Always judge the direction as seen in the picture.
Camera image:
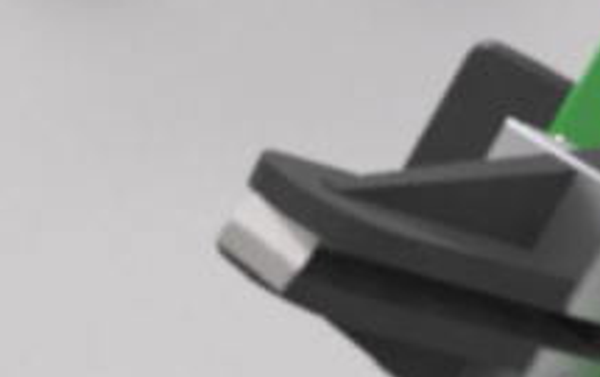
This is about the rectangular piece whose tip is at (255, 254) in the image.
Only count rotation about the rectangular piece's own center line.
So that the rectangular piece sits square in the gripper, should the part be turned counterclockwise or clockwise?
Counterclockwise
